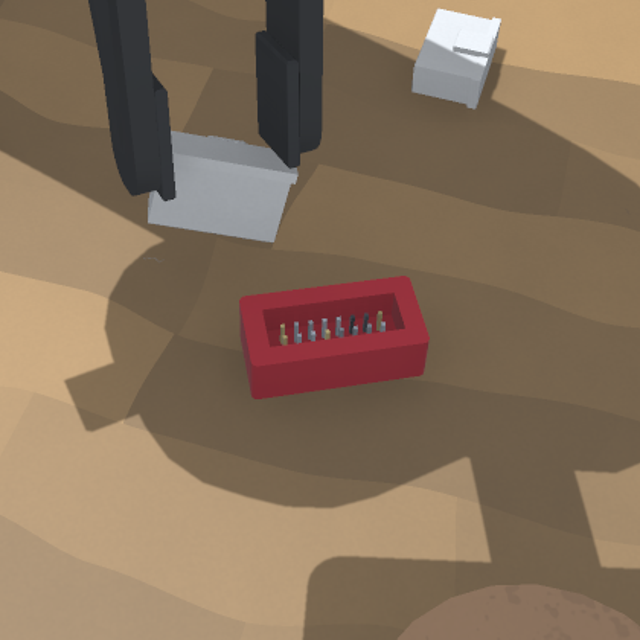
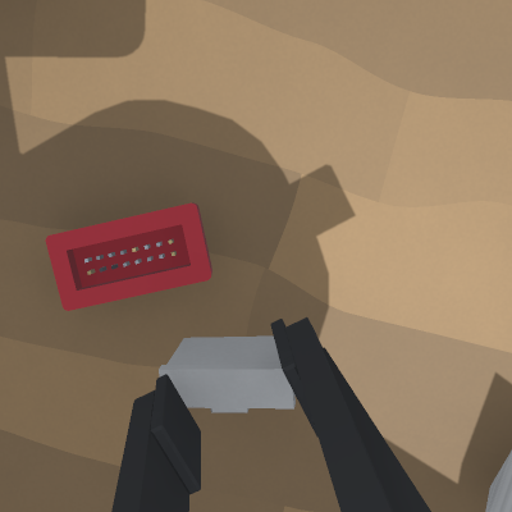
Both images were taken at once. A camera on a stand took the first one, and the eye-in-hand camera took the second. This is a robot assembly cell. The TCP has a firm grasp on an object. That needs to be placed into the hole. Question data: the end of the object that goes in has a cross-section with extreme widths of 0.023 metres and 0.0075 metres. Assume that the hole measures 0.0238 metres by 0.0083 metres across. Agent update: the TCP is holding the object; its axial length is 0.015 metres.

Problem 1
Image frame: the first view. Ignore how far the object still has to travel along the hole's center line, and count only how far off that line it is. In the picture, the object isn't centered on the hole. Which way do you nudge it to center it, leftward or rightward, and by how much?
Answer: Rightward, 22 mm
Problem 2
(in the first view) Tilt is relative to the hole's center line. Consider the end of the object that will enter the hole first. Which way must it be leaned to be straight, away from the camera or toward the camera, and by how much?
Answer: Away from the camera, 14°
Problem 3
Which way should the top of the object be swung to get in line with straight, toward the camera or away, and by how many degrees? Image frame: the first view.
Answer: Toward the camera, 14°
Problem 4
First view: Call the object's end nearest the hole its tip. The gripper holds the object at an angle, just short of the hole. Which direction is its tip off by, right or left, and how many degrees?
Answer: Left, 13 degrees
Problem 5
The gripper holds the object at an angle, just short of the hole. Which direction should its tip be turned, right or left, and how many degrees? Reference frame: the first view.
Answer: Right, 13 degrees
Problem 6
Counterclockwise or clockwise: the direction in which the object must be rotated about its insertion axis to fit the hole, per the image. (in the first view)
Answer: counterclockwise
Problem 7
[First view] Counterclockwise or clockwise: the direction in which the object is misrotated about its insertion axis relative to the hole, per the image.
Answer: clockwise
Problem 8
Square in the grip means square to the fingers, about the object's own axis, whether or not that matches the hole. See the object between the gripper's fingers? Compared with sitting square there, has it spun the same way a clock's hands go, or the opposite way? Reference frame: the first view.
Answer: It has spun the same way as a clock's hands, by 21°.
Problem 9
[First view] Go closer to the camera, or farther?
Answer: Closer.
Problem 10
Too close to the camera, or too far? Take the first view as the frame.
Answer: Too far.
